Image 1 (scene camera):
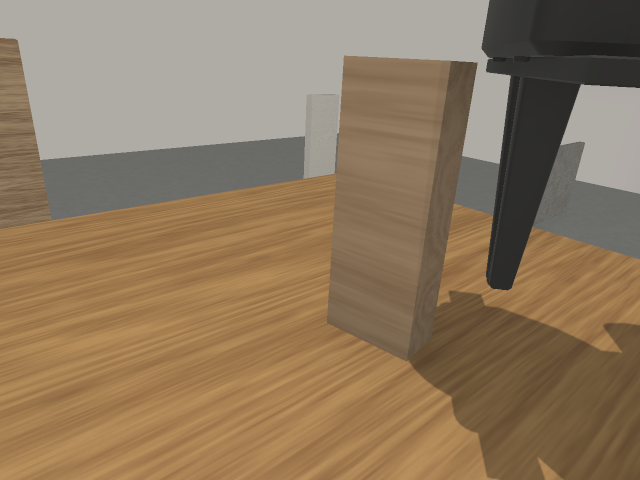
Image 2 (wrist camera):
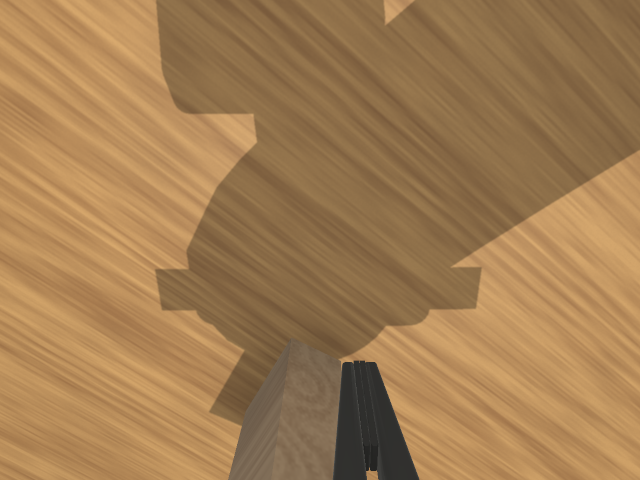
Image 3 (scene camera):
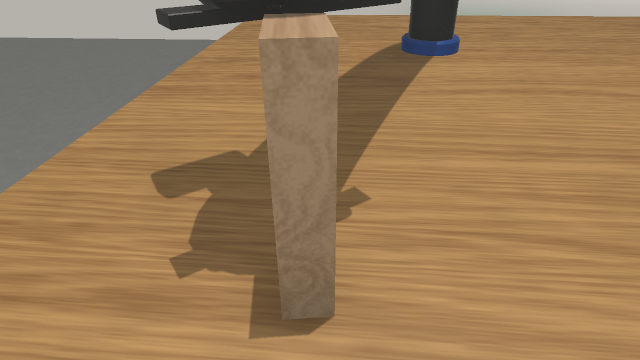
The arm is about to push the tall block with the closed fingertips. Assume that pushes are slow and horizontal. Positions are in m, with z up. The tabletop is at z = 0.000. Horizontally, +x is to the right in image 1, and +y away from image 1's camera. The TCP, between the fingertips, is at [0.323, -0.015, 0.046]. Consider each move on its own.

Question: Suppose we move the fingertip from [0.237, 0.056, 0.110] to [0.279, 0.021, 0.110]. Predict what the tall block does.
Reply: It starts to tip over.

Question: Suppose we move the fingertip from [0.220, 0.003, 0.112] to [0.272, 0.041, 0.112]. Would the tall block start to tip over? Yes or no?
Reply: Yes
